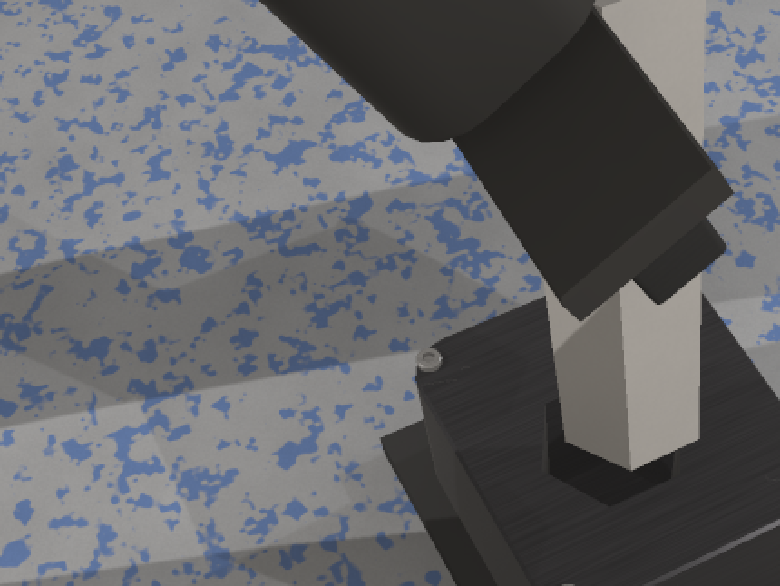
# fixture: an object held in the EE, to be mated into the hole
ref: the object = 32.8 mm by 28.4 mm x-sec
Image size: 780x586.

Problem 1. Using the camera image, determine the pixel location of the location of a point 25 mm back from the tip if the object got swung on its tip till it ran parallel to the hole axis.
(637, 336)

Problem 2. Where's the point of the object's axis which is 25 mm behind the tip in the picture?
(627, 325)

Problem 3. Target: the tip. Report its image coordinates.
(632, 410)

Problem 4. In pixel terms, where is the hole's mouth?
(611, 438)

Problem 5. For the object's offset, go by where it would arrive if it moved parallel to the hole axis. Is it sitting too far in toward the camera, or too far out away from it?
Too far in toward the camera

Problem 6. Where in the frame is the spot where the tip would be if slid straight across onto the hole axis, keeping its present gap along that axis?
(613, 388)

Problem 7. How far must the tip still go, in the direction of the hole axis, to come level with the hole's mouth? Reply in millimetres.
19 mm

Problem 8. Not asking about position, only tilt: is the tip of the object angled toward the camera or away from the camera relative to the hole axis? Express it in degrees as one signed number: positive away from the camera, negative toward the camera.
-6

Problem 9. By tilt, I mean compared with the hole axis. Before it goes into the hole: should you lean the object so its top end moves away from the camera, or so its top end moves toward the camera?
toward

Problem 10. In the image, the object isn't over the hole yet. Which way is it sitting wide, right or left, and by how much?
Right, 4 mm

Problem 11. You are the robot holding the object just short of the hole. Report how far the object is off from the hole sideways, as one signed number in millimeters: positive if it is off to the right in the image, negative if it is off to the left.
+4 mm

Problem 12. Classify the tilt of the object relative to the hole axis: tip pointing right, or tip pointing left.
Right

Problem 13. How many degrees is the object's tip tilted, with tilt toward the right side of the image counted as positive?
5°

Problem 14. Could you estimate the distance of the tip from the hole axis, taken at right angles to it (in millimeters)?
7
